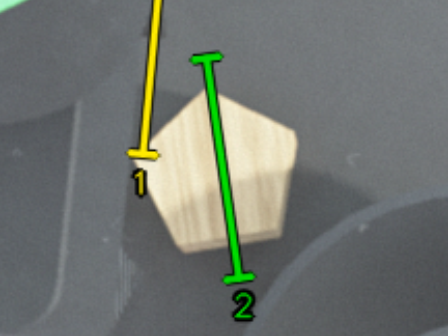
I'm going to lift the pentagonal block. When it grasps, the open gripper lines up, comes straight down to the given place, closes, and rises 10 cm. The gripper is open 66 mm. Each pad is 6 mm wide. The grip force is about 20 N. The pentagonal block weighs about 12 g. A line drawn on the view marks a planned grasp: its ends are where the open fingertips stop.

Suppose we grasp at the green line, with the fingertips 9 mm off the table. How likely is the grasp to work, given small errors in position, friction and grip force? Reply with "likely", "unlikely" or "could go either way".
likely
